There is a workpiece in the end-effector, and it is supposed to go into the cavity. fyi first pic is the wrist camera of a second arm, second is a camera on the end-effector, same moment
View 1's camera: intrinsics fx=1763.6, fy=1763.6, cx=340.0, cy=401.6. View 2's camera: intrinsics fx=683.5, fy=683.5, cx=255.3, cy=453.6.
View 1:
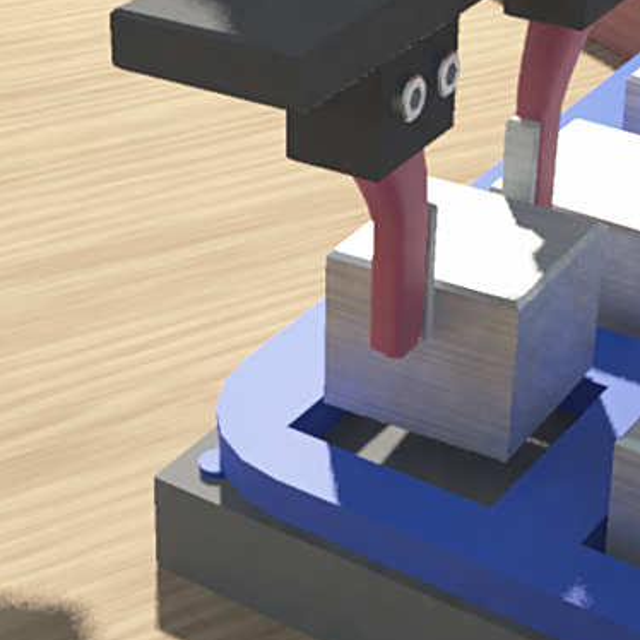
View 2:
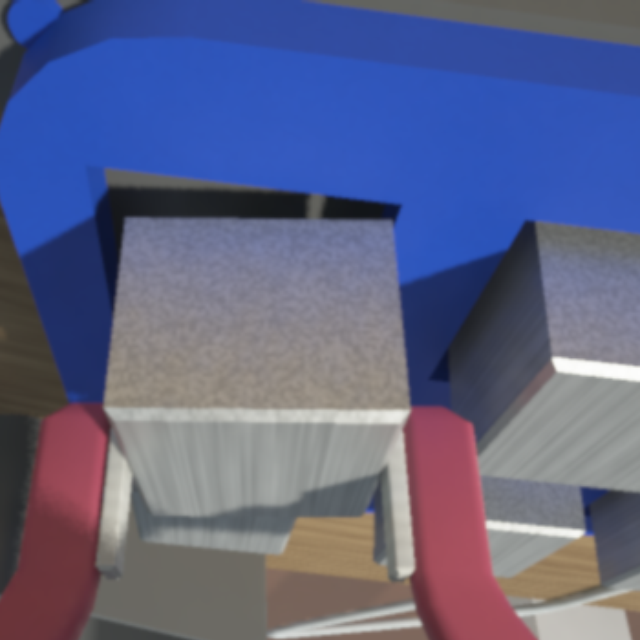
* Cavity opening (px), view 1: (449, 406)
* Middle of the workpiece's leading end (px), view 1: (459, 389)
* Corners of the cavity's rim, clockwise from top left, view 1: (285, 426), (414, 318), (609, 386), (490, 508)
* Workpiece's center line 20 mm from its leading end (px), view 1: (468, 257)
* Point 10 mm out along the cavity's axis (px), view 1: (450, 343)
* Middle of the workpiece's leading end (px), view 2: (258, 295)
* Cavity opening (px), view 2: (236, 286)
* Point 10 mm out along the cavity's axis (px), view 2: (228, 357)
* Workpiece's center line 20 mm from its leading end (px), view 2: (256, 449)
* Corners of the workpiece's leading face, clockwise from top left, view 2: (135, 217), (382, 220), (350, 354), (164, 352)
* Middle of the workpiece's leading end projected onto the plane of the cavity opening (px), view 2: (258, 288)
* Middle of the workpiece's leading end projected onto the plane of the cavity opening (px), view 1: (459, 396)

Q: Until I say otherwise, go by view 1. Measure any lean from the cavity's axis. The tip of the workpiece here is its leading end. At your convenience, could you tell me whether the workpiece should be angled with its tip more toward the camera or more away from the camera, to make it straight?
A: Away

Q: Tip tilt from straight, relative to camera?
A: 3° toward the camera.

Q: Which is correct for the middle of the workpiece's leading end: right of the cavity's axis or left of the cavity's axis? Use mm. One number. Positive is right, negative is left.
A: 1

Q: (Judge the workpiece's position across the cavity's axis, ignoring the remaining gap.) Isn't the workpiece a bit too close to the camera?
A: No

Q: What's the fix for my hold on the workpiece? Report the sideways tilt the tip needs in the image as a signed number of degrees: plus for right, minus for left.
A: 2°

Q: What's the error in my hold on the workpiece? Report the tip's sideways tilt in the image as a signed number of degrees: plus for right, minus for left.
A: -2°

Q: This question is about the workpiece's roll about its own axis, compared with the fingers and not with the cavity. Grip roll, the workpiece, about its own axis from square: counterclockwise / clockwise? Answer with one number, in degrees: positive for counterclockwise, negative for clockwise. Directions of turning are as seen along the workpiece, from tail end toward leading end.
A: 0

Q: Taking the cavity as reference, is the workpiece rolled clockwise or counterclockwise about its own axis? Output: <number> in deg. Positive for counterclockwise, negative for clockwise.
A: 5

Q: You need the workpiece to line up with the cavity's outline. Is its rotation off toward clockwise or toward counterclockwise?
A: It's off toward counterclockwise.

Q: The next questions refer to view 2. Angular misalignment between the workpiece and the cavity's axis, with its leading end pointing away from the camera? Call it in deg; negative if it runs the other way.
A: 0
